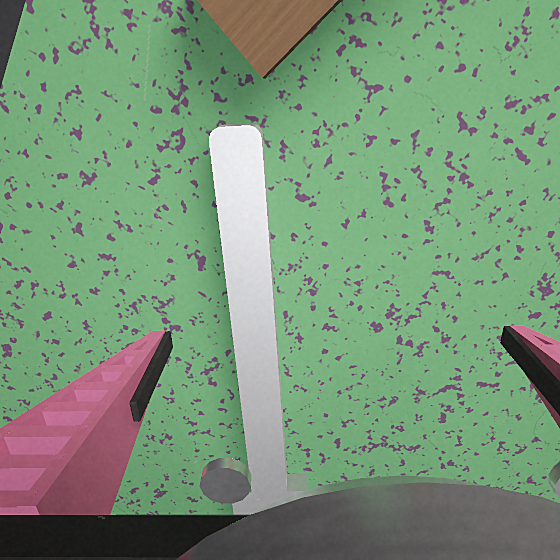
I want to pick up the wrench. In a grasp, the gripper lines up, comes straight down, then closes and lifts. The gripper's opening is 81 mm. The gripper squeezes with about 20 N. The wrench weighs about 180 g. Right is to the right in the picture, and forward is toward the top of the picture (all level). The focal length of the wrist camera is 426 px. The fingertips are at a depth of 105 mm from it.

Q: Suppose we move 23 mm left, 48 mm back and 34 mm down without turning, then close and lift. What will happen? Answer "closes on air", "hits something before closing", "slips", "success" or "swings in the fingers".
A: success

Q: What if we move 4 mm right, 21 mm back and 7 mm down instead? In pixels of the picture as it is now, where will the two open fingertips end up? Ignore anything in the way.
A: (199, 388) and (487, 385)

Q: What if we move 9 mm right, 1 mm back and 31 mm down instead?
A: (225, 291) and (485, 286)
